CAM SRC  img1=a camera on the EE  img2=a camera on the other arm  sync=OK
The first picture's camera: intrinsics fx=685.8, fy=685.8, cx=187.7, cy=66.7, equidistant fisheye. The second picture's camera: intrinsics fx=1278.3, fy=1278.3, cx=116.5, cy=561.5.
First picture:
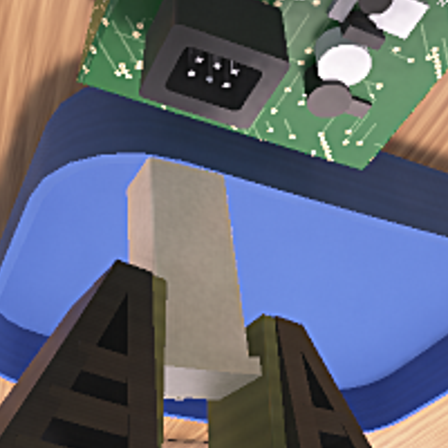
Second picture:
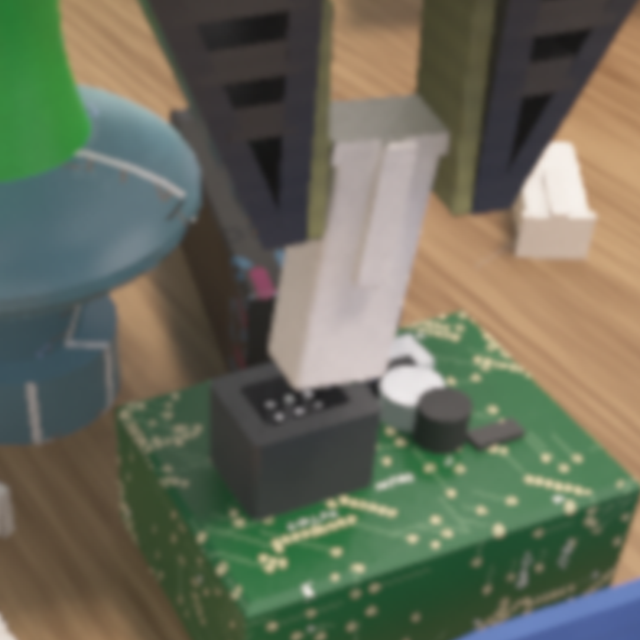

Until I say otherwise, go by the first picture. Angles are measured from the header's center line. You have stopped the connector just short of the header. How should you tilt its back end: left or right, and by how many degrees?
Left, 6°
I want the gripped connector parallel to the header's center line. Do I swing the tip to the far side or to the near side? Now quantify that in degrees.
far side, 3°
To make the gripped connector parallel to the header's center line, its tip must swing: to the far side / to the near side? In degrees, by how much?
far side, 3°
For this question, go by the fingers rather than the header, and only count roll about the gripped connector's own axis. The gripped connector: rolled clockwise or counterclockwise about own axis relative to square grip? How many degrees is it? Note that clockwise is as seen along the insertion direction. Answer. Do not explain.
counterclockwise, 6°
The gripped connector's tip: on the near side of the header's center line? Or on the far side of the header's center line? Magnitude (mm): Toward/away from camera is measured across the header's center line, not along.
far side, 7.6 mm
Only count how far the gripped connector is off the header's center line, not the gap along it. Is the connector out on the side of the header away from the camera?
Yes
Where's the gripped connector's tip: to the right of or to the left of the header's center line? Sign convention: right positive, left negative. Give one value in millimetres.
-4.6
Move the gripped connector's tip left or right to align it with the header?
right
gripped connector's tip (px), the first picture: (175, 181)
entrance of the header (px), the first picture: (213, 80)
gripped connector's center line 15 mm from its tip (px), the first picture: (183, 286)
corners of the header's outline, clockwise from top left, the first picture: (185, 44), (264, 71), (238, 112), (162, 88)
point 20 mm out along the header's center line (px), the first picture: (214, 202)
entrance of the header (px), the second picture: (294, 394)
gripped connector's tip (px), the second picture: (326, 363)
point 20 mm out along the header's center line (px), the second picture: (305, 243)
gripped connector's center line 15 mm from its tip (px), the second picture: (352, 235)
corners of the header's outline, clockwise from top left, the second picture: (237, 387), (321, 363), (353, 401), (267, 427)
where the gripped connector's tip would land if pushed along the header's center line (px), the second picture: (319, 442)
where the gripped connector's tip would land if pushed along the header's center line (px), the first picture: (177, 121)
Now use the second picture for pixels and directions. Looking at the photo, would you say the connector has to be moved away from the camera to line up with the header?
Yes
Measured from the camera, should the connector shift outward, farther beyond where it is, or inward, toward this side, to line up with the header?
Outward
